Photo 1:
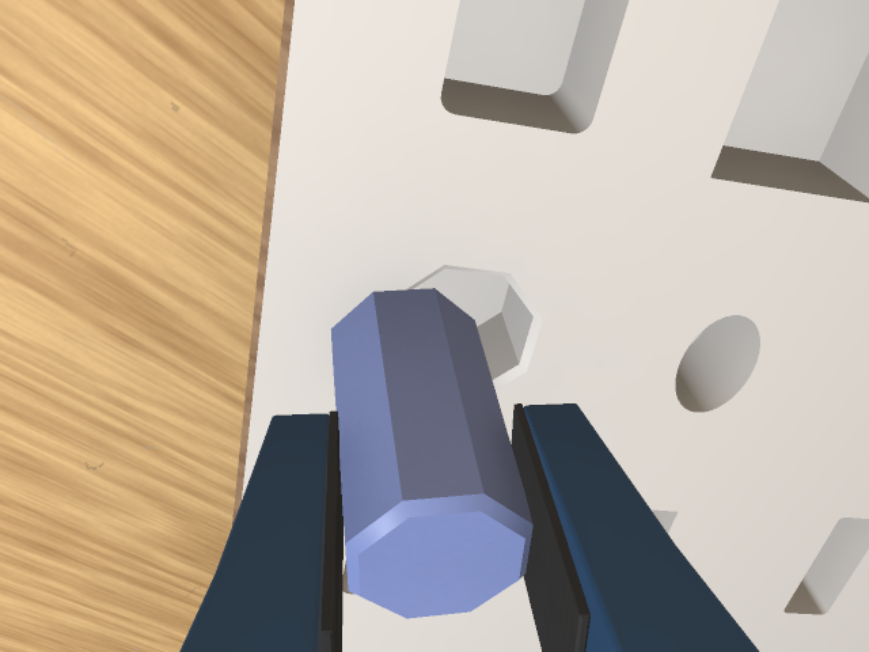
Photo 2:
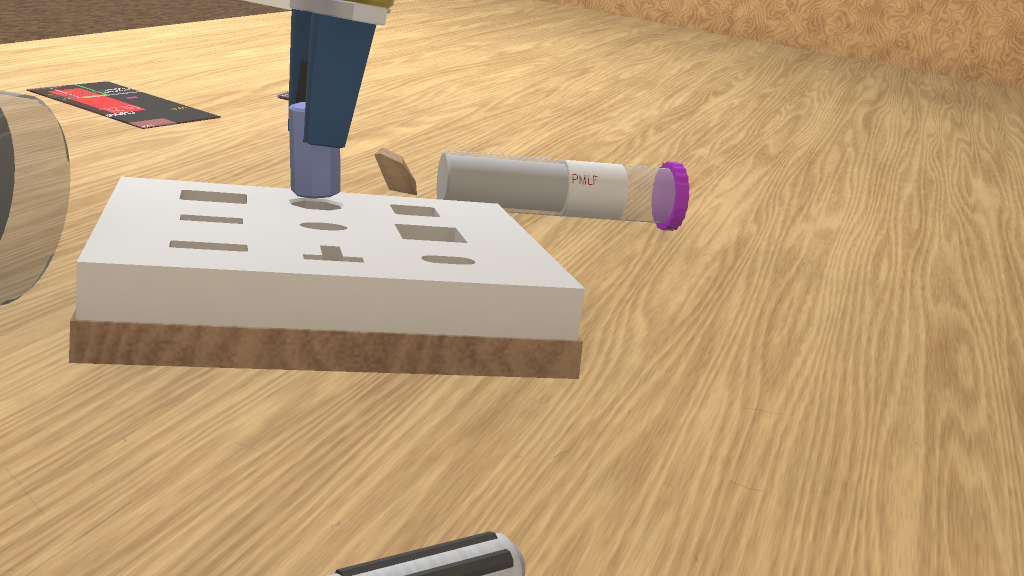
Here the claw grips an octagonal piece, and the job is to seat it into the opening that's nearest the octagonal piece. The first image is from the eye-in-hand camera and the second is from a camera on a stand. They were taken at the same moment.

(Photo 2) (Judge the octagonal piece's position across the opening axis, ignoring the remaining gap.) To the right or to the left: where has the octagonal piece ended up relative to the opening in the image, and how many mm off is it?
To the left, 0.7 mm
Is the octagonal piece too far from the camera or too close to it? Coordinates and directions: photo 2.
Too far from the camera, by 7.9 mm.
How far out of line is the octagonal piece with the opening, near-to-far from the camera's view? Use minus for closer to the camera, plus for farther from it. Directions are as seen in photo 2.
+7.9 mm
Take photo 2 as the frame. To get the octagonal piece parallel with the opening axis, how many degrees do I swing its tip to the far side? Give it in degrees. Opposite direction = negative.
-3
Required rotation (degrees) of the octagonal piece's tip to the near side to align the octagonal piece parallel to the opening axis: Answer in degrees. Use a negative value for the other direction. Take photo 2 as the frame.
3
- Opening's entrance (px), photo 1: (460, 337)
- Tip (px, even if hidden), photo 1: (402, 342)
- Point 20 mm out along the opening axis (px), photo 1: (484, 434)
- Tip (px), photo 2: (315, 193)
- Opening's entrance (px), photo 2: (316, 203)
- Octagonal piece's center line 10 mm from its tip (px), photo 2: (315, 167)
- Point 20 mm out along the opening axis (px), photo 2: (320, 152)
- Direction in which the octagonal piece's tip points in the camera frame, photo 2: [-0.04, 0.94, 0.33]
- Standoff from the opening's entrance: 2.6 mm
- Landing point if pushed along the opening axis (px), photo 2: (315, 199)
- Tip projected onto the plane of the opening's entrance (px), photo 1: (401, 331)
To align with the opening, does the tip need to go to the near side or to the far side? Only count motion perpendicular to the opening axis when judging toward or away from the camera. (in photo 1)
Far side
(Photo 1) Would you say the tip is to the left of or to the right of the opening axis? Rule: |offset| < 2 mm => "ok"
Left
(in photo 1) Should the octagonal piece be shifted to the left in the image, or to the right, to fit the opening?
It should be shifted to the right.
